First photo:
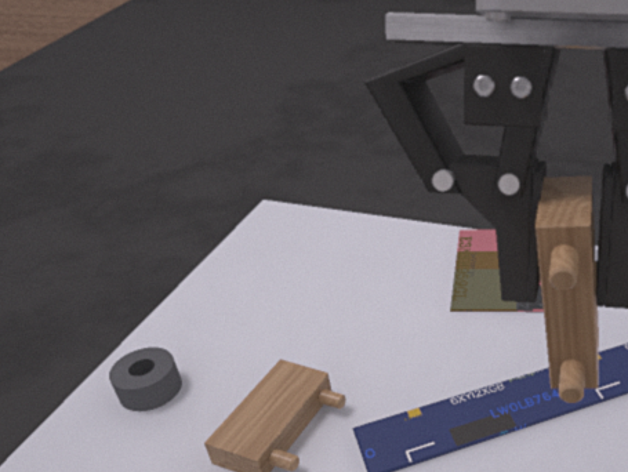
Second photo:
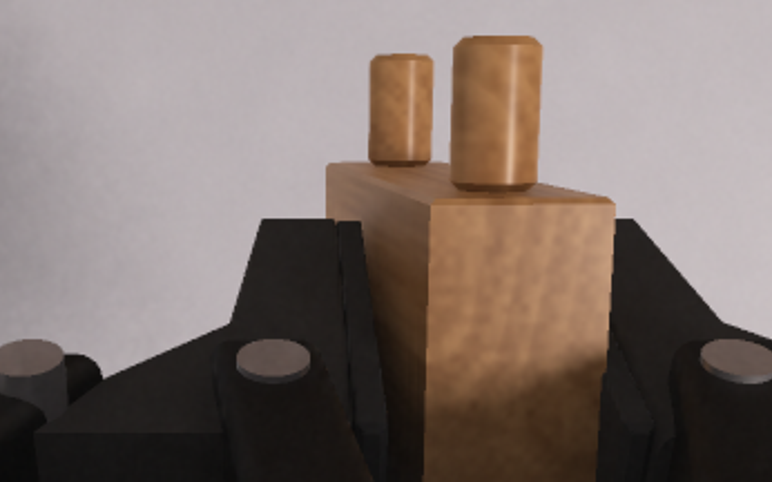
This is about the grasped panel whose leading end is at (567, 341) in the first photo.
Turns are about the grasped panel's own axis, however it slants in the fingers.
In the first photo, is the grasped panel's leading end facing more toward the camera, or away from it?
toward

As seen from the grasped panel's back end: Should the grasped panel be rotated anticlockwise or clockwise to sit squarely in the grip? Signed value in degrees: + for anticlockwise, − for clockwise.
6

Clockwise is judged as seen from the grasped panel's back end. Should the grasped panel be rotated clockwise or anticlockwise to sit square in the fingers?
anticlockwise

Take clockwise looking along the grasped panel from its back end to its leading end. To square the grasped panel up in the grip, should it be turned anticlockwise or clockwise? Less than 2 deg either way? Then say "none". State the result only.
anticlockwise
